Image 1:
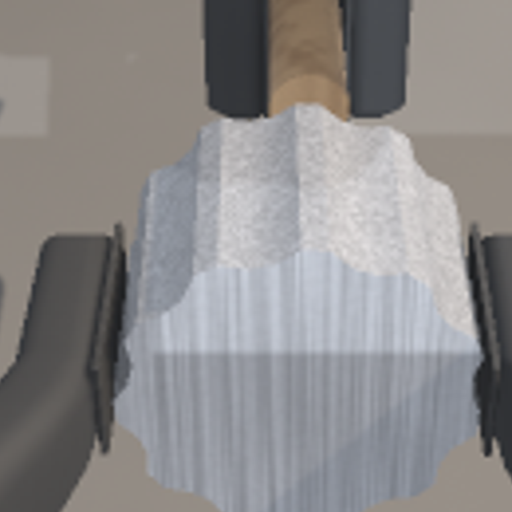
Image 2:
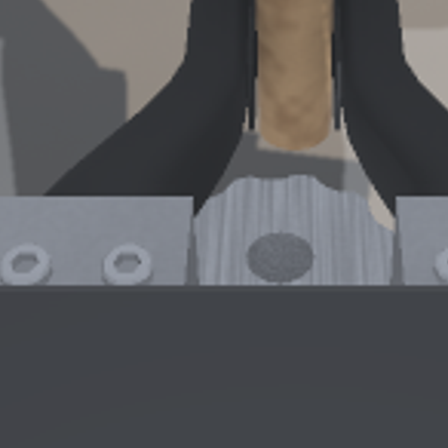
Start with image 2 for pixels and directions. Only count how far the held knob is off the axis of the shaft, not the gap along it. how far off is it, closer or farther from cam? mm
farther, 1.3 mm
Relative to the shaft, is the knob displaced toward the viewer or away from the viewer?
Away from the viewer
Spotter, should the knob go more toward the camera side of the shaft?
Yes
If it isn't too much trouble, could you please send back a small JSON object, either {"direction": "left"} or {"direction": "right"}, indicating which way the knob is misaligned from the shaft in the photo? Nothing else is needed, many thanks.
{"direction": "left"}
